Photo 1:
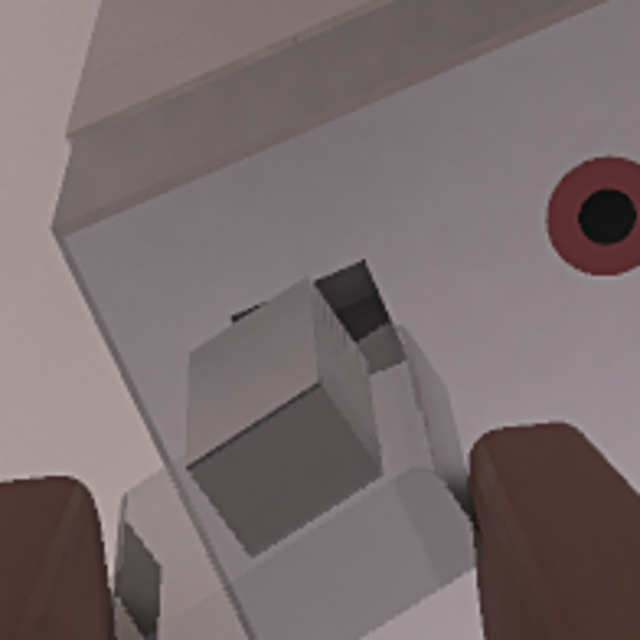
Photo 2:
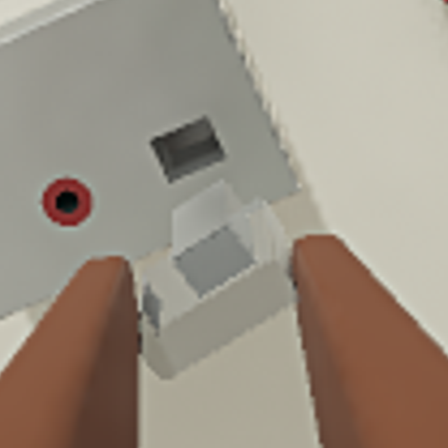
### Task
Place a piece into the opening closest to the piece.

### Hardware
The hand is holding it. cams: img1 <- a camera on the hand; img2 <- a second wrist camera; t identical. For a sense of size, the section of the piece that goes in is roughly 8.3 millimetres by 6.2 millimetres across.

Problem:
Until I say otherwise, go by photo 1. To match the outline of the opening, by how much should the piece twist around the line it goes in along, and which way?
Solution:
Clockwise, 10°.
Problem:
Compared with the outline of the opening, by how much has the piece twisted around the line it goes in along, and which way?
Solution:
Anticlockwise, 10°.
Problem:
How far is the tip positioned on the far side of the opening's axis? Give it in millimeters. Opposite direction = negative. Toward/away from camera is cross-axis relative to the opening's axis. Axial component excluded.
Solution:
-4.5
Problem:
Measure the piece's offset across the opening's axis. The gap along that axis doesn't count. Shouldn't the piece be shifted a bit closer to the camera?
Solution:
No
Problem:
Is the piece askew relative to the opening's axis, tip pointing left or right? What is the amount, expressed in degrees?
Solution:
left, 1 deg
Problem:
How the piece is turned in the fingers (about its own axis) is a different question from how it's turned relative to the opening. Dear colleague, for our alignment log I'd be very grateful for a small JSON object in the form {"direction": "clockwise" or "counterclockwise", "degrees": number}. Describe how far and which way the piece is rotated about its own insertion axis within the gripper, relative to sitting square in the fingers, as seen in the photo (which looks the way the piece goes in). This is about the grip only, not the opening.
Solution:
{"direction": "counterclockwise", "degrees": 28}
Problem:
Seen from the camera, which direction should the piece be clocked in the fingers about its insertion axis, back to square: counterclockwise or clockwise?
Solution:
clockwise
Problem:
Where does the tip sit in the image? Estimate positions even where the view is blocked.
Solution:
(277, 354)
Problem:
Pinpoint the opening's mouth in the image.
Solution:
(319, 338)
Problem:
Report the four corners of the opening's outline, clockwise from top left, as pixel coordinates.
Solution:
(229, 316), (364, 259), (408, 359), (275, 415)
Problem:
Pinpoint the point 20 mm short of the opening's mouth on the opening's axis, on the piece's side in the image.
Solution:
(326, 444)
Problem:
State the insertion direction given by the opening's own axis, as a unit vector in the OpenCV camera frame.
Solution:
[-0.02, -0.38, 0.92]
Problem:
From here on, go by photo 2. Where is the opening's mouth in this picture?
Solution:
(188, 149)
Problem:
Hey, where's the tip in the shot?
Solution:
(210, 211)
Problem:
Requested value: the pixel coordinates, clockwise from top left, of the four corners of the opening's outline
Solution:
(148, 140), (207, 115), (226, 158), (169, 183)
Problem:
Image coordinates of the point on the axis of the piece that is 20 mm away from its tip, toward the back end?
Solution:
(213, 262)
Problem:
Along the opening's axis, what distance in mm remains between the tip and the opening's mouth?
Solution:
16.7 mm
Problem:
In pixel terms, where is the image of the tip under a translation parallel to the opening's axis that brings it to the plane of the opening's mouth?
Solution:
(206, 177)
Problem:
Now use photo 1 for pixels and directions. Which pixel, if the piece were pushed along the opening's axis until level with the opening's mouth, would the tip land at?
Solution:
(276, 272)
